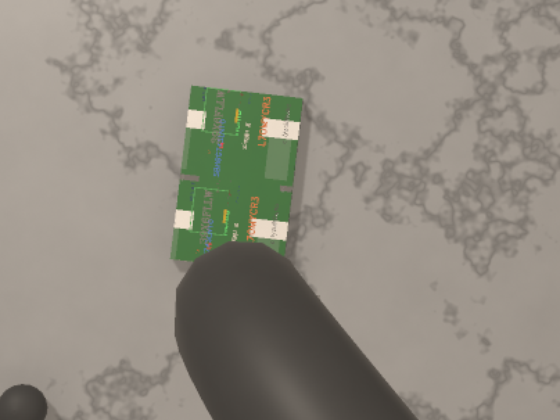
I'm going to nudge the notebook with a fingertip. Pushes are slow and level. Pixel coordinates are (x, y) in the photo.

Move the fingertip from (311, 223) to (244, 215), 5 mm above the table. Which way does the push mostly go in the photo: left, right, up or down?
left

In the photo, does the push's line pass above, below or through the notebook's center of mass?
Below it

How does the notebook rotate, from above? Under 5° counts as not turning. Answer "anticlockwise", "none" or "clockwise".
clockwise
